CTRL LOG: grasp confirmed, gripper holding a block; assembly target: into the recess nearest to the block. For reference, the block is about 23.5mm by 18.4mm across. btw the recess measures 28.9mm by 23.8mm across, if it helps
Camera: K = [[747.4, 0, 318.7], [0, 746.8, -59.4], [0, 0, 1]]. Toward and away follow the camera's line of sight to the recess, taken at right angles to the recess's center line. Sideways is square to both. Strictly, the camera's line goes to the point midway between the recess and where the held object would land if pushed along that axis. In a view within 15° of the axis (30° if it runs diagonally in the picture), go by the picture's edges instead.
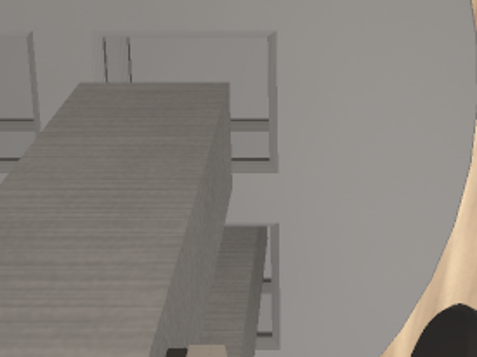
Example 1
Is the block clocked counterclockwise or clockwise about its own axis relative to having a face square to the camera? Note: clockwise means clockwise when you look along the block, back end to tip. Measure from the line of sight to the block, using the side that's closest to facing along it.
Counterclockwise
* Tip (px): [157, 135]
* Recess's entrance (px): [186, 103]
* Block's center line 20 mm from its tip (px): [126, 205]
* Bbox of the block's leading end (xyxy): [80, 81, 232, 187]
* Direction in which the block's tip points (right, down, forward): [0.00, -0.22, 0.98]
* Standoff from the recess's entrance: 13 mm
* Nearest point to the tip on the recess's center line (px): [172, 137]
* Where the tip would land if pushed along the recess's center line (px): [172, 101]
